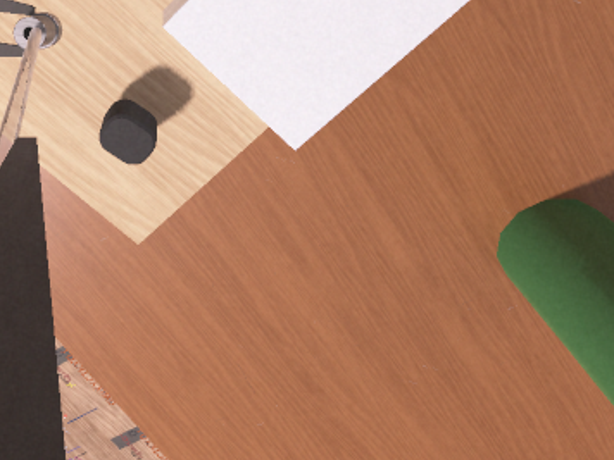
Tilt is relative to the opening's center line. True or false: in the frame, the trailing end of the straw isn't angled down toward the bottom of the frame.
False
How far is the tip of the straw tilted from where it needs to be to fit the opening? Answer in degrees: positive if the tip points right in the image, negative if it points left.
-6.7°
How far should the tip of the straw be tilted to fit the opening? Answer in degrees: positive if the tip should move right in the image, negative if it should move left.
+6.7°
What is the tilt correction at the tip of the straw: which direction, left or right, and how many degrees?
Right, 6.7°
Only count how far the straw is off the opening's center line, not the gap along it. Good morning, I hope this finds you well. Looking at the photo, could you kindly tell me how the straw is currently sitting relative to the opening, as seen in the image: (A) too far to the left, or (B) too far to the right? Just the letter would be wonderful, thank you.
B
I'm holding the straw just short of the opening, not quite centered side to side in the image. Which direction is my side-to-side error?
Rightward.
